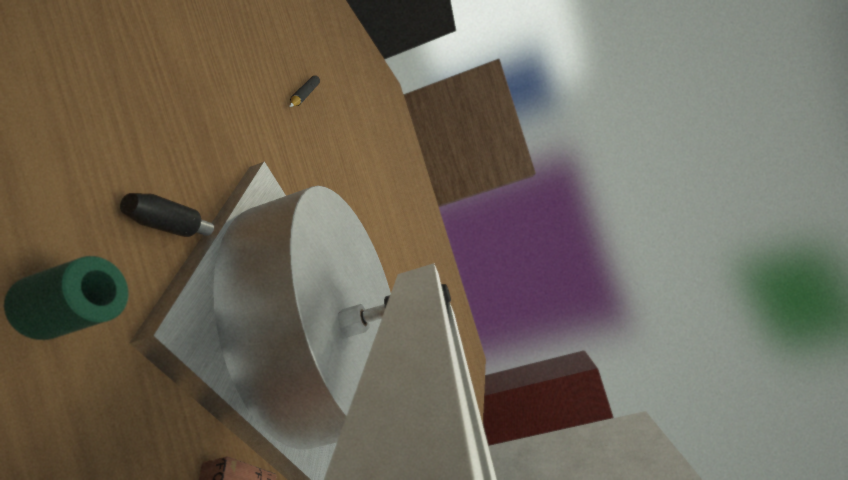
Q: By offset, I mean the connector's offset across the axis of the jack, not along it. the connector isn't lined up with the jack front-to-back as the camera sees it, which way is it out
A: forward, toward the camera

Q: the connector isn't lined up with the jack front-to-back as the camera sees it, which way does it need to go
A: back, away from the camera
